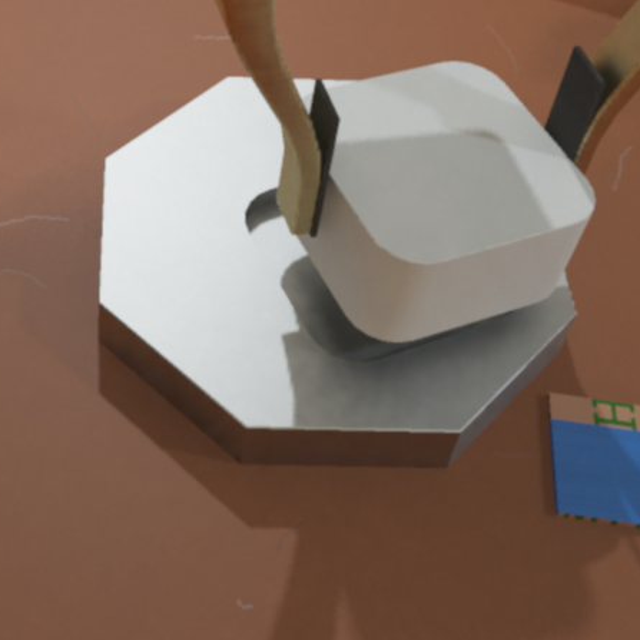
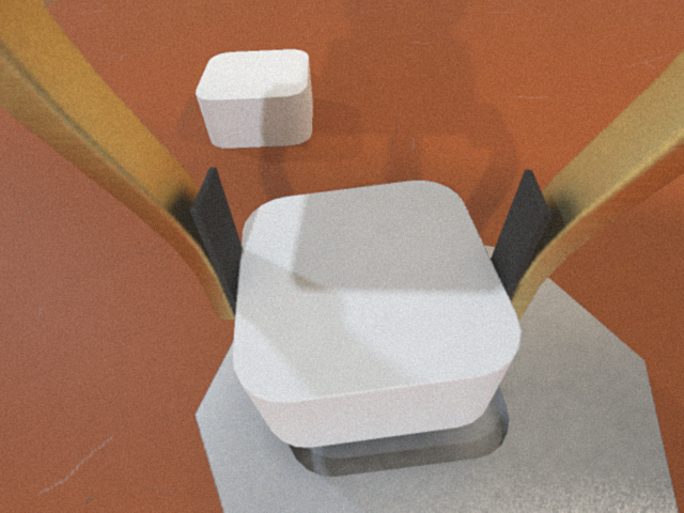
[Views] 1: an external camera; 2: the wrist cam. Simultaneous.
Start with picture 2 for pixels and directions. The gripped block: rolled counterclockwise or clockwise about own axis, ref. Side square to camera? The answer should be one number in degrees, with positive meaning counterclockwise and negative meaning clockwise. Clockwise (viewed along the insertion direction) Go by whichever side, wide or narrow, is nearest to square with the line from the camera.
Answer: 5.7

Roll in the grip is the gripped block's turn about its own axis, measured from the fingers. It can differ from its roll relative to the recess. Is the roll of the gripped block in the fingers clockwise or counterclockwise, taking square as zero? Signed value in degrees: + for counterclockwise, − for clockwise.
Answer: 9.2

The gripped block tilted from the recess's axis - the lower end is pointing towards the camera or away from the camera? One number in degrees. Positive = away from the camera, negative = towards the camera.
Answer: 0.5

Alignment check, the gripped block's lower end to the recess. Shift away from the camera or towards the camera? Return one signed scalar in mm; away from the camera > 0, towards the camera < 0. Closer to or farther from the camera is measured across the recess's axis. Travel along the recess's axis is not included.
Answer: -2.9

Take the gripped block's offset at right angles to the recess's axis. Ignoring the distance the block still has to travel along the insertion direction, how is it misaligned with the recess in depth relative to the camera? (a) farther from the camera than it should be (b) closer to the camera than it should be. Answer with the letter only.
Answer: a

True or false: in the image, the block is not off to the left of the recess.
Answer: False

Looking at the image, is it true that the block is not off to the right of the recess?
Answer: Yes

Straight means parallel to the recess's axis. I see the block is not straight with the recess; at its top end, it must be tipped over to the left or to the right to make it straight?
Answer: It must be tipped to the right.

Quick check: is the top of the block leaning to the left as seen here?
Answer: Yes.
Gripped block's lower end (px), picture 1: [414, 234]
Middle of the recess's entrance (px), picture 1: [381, 250]
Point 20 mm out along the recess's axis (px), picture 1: [396, 195]
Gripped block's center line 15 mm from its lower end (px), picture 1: [429, 191]
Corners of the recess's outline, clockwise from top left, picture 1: [229, 200], [422, 145], [543, 303], [333, 374]
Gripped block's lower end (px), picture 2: [366, 330]
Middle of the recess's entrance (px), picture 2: [385, 357]
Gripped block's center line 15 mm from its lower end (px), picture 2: [365, 299]
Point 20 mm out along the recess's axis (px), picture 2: [390, 319]
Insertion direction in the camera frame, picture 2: [0.03, 0.66, 0.75]
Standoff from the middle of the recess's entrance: 8.6 mm
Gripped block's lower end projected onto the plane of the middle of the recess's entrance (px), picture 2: [366, 346]
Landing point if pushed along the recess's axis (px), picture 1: [407, 257]

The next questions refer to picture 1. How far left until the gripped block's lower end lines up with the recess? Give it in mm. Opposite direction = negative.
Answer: 6.5

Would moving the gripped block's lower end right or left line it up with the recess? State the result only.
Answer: Left
